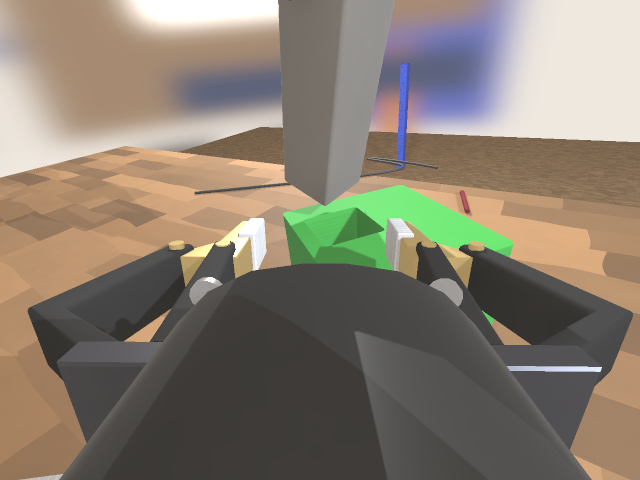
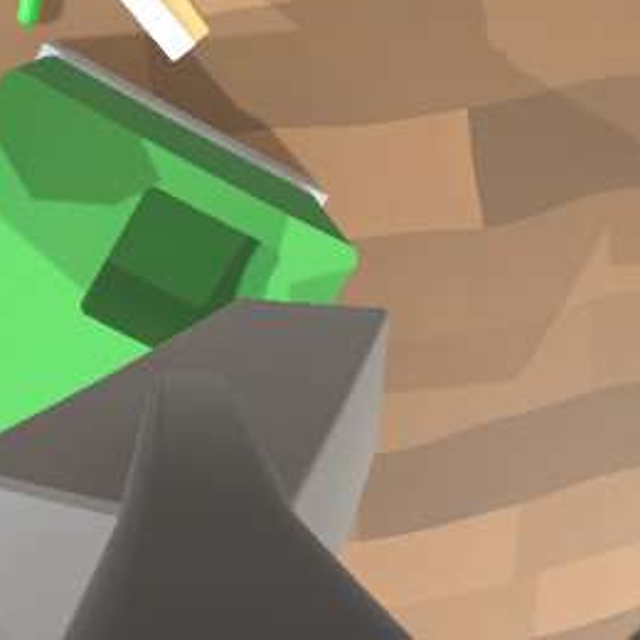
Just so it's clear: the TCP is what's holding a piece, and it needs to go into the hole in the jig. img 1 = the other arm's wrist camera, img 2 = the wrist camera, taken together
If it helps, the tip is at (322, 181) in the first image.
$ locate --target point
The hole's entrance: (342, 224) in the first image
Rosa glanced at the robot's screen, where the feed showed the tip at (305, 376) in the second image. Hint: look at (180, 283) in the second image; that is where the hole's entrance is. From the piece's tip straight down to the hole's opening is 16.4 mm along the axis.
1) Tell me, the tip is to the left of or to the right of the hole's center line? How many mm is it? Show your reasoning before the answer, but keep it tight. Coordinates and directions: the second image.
Tip at (305, 376), hole at (180, 283)
Gap along the axis ≈ 16.4 mm
Pushed straight in, it lands at (296, 350)
Its miss has a component of 99.4 px to the right
Scale that way ≈ 4.08 px/mm
Offset = 99.4 / 4.08 = 24.4 mm
=> 24.4 mm right
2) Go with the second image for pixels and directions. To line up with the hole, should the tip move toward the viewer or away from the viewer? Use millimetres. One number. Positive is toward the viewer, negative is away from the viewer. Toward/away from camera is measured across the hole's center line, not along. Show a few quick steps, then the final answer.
The second image: tip at (305, 376), hole at (180, 283)
The first image: tip at (322, 181), hole at (342, 224)
Let g be the gap along the axis, d the offset away from the second image's camera, and s the offset to the right in the second image
s ≈ 24.4 mm
In the second image it looks 23.8 mm out along the axis: 0.31 g + 0.93 d - 0.17 s = 23.8
In the first image it looks 29.6 mm out along the axis: 0.89 g + 0.42 d + 0.2 s = 29.6
Solving: g = 16.1 mm, d = 24.7 mm
=> 24.7
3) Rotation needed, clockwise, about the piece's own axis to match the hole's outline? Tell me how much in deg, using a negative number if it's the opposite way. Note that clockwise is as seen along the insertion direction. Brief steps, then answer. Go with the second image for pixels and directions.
Across its tip, its midline runs from (234, 369) to (378, 382)
Matched to the hole, that would run from (244, 339) to (367, 413)
So it's rolled about 27° anticlockwise
=> 27
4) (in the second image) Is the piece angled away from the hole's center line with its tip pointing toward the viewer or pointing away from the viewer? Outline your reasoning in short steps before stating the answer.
Tip at (305, 376)
30 mm back along its center line: (279, 412)
If it were straight, that would be at (327, 435)
The difference has a component of 29.3 px toward the viewer
At about 4.19 px/mm, that's 29.3 / 4.19 = 7.0 mm
Its tail end leans asin(7.0 / 30) = 13° that way, so its tip points away from the viewer
=> away
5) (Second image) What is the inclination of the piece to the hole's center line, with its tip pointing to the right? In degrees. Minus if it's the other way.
16
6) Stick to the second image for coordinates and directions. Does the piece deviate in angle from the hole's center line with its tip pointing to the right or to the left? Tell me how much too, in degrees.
16° right
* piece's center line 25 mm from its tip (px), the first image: (325, 148)
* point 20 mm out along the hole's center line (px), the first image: (340, 193)
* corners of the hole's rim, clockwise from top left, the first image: (302, 219), (355, 206), (386, 230), (324, 247)
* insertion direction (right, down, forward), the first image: [0.09, 0.86, 0.50]
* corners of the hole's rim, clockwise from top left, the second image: (149, 183), (284, 253), (209, 376), (76, 310)
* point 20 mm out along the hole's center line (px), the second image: (180, 311)
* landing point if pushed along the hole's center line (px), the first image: (324, 203)
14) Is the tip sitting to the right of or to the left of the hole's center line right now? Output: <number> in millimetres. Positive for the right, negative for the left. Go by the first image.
-10.4
